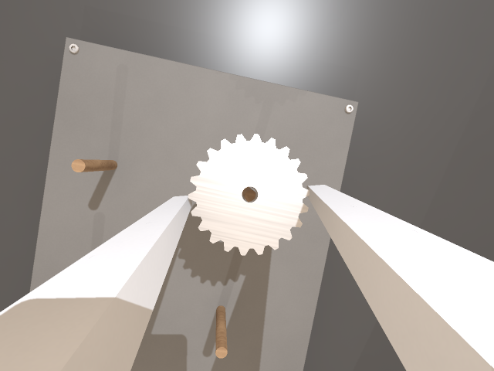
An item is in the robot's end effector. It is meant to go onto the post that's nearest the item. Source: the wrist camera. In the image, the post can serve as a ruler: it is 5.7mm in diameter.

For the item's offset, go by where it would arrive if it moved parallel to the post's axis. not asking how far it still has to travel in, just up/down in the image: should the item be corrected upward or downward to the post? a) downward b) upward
a

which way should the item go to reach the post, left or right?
right

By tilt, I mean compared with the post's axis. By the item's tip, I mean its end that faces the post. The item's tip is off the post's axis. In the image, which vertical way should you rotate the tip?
Up

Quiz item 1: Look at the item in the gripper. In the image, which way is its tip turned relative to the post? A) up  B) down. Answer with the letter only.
B

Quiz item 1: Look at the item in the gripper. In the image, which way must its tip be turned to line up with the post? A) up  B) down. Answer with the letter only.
A
